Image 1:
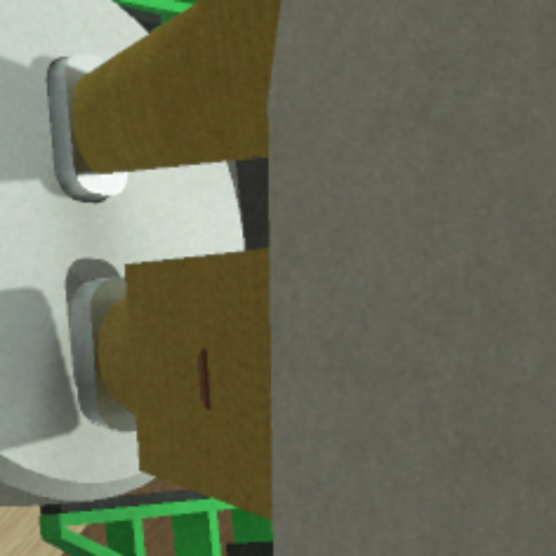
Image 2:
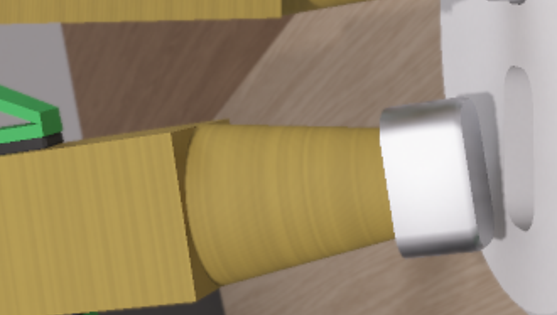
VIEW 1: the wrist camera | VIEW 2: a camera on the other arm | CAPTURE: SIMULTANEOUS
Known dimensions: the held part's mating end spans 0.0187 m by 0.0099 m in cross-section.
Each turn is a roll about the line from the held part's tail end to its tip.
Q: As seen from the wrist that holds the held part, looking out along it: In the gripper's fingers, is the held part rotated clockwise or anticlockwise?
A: Anticlockwise
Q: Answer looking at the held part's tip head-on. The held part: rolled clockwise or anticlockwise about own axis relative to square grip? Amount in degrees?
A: 3° clockwise
